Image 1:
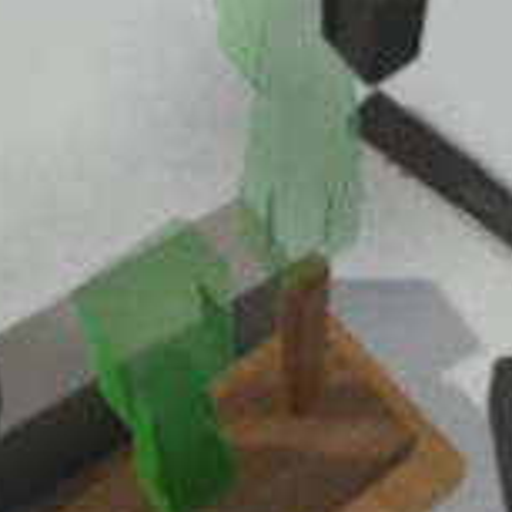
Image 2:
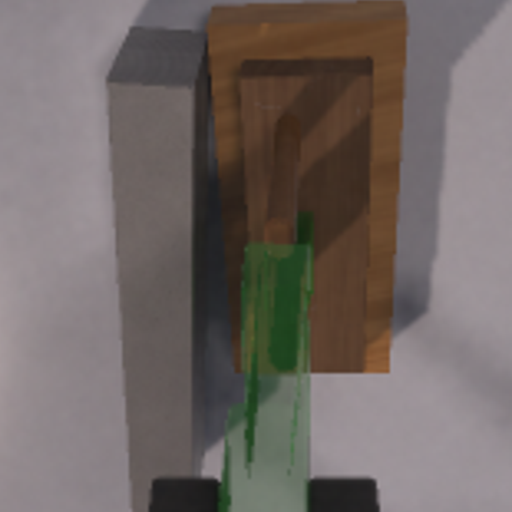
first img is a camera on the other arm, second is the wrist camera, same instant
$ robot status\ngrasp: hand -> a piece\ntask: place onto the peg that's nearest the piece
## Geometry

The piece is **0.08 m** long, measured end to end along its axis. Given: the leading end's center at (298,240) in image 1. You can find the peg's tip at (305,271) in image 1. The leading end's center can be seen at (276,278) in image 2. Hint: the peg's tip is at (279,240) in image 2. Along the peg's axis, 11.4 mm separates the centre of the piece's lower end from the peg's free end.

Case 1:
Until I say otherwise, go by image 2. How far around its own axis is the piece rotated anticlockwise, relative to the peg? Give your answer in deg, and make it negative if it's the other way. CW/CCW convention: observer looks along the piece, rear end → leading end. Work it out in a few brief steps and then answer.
Across its leading end, its midline runs from (245,277) to (307,278)
Matched to the peg, that would run from (245,278) to (307,277)
So it's rolled about 2° clockwise
=> -2
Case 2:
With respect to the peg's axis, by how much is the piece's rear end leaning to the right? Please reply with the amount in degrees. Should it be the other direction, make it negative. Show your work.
Leading end at (276,278)
50 mm back along its center line: (268,456)
If it were straight, that would be at (261,456)
The difference has a component of 6.5 px to the right
At about 6.82 px/mm, that's 6.5 / 6.82 = 1.0 mm
Its rear end leans asin(1.0 / 50) = 1° that way, so its leading end points to the left
=> 1
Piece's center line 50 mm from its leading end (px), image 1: (307,31)
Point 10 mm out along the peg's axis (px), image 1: (306,240)
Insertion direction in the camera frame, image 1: [0.03, 0.43, 0.90]
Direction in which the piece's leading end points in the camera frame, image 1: [0.01, 0.42, 0.91]
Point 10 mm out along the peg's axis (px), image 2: (277,267)
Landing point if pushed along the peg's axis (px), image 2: (279,247)
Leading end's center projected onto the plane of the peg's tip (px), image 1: (297,276)
